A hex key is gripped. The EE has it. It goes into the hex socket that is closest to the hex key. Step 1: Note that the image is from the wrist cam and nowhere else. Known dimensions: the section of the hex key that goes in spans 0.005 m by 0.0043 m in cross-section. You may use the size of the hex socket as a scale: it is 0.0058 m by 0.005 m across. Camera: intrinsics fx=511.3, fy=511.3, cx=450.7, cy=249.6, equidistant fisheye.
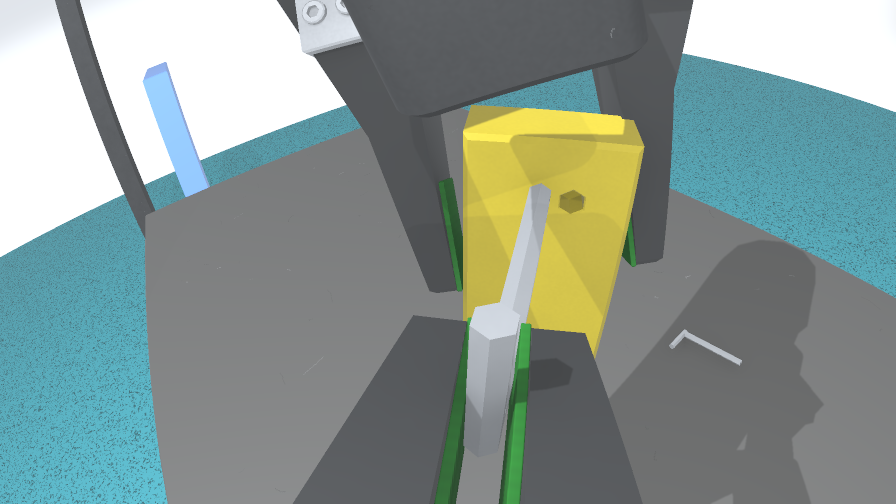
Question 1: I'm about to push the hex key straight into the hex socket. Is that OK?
Not yet. Swing the hex key's back end 6° right, pivoting on its tip. Move the hex key 6 mm right and 3 mm away from the camera. Then push it straight in.
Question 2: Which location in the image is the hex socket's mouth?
[571, 202]
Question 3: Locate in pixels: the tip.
[540, 193]
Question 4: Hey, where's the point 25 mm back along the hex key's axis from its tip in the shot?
[522, 271]
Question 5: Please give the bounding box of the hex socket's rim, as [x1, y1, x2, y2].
[559, 191, 584, 214]
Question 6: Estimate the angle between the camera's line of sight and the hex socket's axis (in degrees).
32
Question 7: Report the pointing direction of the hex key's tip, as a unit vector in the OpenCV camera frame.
[0.25, -0.60, 0.76]
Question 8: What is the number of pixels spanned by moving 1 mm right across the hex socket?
4.8
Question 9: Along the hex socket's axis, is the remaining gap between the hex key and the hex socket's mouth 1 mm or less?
Yes
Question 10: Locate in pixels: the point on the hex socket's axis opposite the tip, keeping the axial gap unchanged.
[572, 205]
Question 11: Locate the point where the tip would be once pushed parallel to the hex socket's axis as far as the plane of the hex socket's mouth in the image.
[540, 190]
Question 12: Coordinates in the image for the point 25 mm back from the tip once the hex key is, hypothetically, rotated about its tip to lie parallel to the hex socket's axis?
[539, 272]
